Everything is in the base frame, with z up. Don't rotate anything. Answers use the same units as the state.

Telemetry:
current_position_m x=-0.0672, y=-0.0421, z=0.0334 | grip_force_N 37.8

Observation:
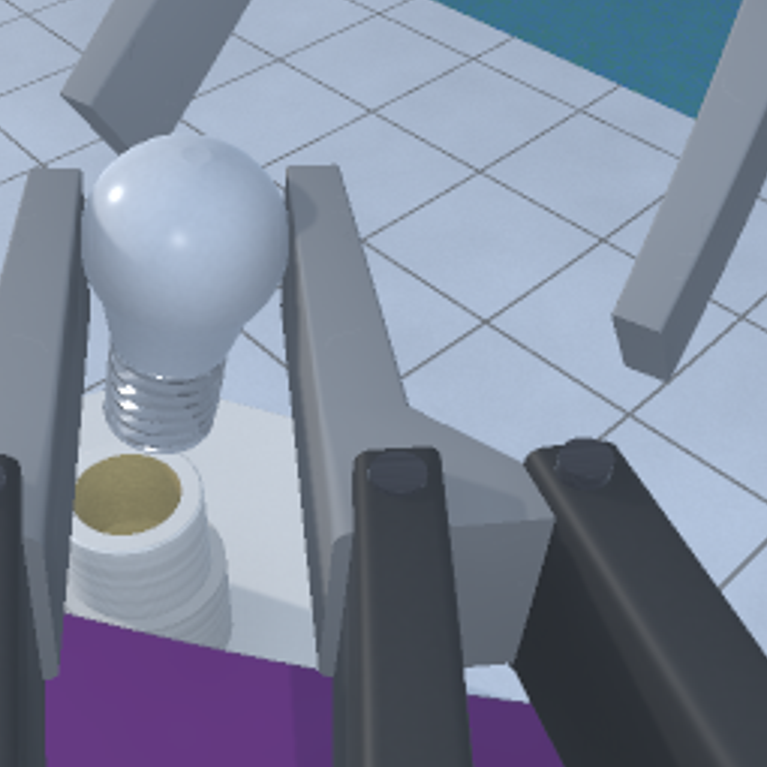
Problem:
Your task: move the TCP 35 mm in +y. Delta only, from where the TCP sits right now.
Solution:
x=0.0000, y=0.0350, z=0.0000
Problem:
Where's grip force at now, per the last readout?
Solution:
37.8 N
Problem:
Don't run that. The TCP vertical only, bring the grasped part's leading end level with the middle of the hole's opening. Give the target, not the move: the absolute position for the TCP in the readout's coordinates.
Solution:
x=-0.0672, y=-0.0421, z=0.0178
